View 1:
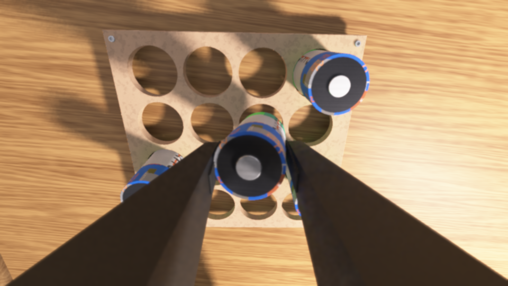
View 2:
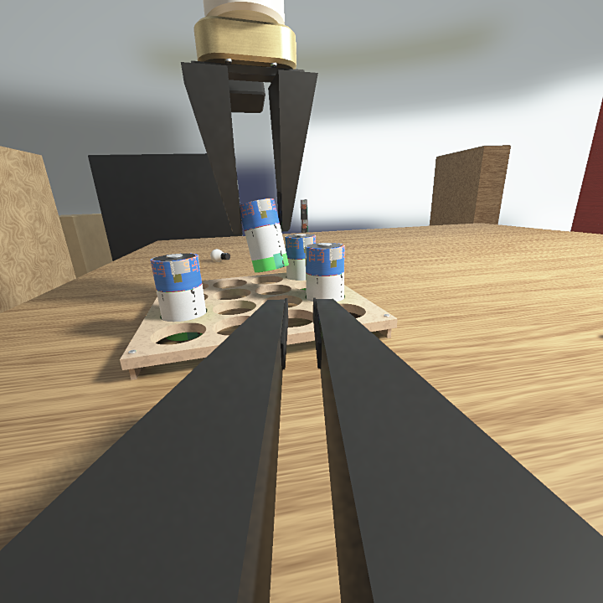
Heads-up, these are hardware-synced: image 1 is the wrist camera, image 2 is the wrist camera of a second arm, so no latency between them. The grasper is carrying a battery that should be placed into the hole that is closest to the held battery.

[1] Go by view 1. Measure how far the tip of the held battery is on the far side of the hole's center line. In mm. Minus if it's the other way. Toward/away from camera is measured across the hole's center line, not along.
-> 0
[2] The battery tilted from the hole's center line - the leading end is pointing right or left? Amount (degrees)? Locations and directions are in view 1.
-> 7° right
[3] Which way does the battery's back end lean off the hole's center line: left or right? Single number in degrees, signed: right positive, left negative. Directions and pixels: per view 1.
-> -7
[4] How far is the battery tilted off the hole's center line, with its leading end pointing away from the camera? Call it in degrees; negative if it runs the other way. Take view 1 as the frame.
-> 9
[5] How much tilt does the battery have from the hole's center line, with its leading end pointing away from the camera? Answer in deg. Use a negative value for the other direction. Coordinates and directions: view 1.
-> 9
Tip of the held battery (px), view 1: (261, 135)
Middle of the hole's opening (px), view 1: (260, 125)
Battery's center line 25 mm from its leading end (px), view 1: (257, 145)
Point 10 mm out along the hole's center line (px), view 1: (261, 130)
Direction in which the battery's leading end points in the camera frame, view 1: [0.13, -0.26, 0.96]
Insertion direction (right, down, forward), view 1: [-0.01, -0.41, 0.91]
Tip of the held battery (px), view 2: (271, 268)
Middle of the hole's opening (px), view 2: (273, 289)
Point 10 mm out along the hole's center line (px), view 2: (272, 279)
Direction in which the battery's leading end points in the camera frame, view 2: [0.21, 0.95, 0.21]
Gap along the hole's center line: 20 mm
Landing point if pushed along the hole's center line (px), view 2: (273, 289)
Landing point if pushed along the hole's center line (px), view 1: (260, 125)
